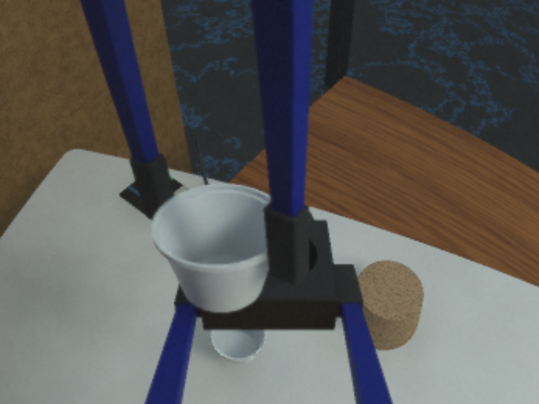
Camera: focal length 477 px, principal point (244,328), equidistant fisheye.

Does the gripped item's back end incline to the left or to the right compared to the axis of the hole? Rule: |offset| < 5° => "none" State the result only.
none
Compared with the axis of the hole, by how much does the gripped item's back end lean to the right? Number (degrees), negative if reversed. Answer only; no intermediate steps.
+2
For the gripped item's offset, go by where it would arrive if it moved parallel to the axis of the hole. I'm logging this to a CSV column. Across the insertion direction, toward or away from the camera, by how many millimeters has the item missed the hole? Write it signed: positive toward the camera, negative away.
15.3
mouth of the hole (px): (272,253)
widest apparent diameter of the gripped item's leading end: 80 px
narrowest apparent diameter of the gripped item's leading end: 57 px
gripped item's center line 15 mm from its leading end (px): (220,250)
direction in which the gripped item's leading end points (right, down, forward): [0.01, 0.64, 0.77]
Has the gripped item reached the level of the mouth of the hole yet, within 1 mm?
yes
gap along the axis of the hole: 0.0006 m
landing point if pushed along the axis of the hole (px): (222,283)
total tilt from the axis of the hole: 2°
